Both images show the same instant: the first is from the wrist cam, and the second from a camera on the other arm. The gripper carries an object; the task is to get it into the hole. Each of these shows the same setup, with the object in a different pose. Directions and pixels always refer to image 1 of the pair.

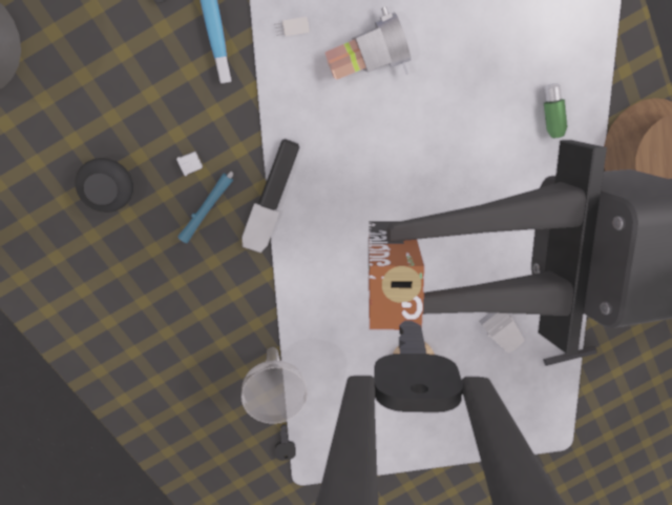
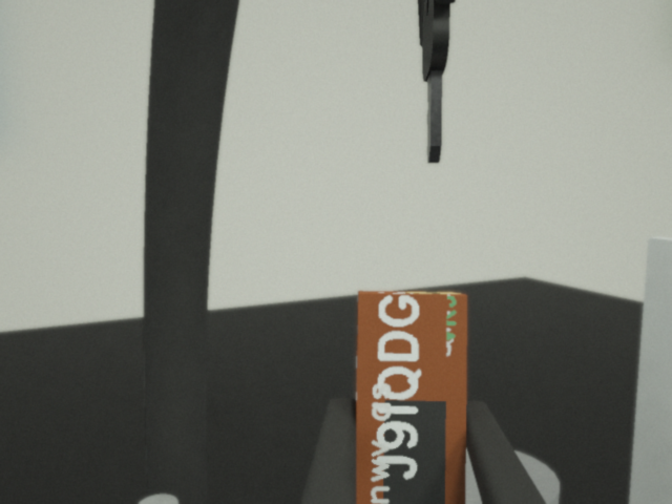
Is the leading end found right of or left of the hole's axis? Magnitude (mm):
0.0 mm
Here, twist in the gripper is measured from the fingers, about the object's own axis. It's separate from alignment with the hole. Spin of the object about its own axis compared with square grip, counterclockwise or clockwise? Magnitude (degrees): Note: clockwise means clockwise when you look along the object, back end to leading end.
0°
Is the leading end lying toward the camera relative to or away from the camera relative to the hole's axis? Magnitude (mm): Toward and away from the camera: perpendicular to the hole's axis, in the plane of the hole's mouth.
0.0 mm
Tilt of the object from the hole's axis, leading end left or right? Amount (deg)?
0°
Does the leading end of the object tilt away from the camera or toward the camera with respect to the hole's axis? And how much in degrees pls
0°
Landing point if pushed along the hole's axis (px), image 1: (401, 284)
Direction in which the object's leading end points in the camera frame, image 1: [0.03, -0.33, 0.94]

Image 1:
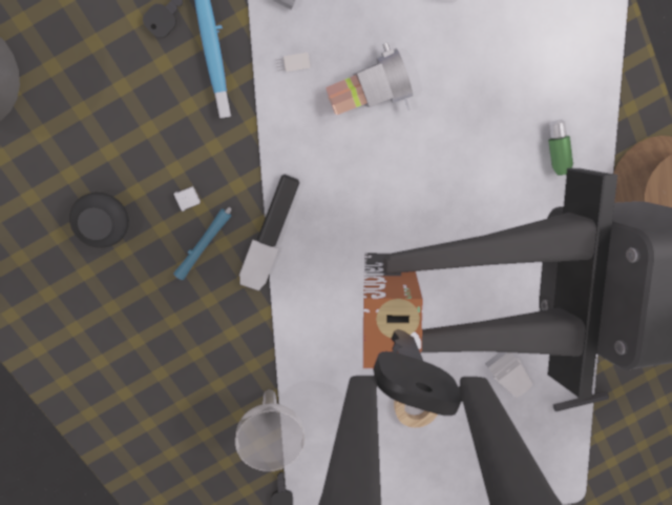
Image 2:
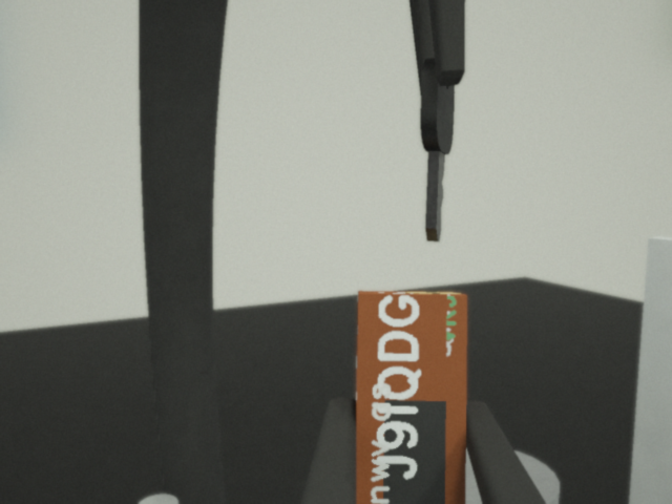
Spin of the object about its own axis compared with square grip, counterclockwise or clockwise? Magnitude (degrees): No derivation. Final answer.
Clockwise, 19°
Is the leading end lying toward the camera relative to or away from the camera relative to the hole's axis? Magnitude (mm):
Toward, 0.1 mm
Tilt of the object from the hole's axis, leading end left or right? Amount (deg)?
Left, 5°
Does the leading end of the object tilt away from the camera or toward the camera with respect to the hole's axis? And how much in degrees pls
0°
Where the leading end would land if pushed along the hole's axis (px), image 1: (397, 318)
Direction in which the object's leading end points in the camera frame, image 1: [-0.04, -0.24, 0.97]

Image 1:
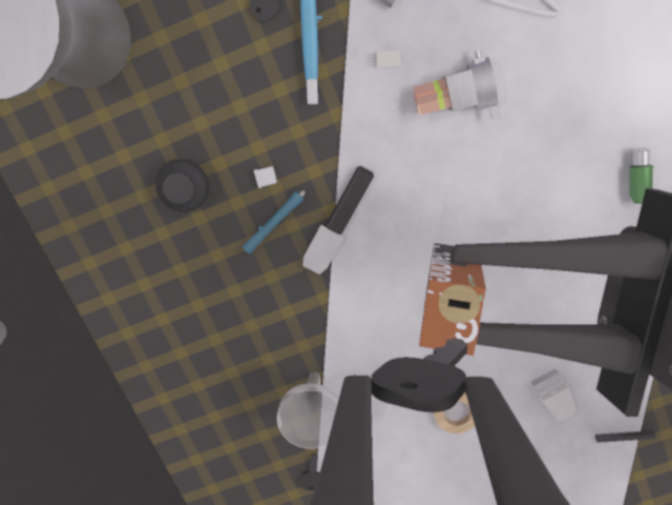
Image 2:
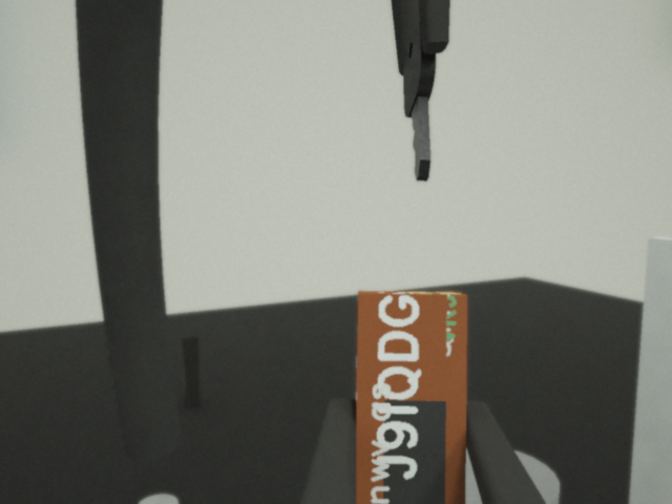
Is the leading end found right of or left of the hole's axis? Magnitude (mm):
Left, 0.6 mm
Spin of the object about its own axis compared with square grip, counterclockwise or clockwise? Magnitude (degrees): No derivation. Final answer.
Clockwise, 1°
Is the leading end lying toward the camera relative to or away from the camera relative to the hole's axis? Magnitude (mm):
Away, 2.4 mm
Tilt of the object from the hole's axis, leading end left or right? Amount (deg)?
Right, 19°
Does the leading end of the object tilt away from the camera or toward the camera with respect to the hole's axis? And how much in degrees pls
Away, 4°
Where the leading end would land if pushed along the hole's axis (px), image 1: (457, 311)
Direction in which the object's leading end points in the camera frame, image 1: [0.48, -0.18, 0.86]
